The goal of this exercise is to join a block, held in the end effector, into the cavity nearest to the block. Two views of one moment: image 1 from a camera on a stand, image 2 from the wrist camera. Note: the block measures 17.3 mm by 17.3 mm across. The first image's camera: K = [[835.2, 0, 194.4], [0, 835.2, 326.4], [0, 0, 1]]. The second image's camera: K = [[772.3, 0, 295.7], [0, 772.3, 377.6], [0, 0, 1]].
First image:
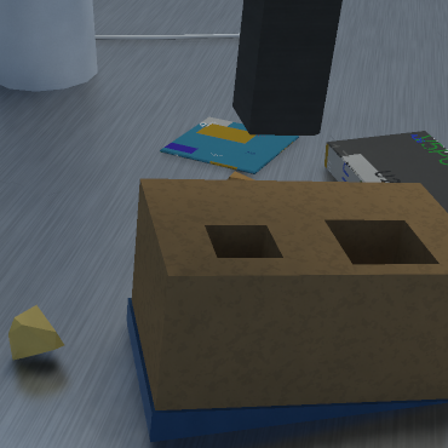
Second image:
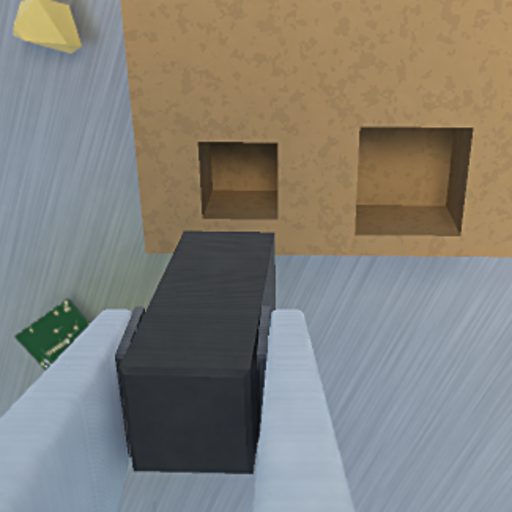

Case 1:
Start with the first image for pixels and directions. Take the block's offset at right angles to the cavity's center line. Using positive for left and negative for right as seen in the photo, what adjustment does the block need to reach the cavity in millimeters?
+3.3 mm

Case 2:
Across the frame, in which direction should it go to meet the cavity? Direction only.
left

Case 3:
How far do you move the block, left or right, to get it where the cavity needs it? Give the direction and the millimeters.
3.3 mm left

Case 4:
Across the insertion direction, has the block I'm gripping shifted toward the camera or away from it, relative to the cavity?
It has shifted toward the camera.
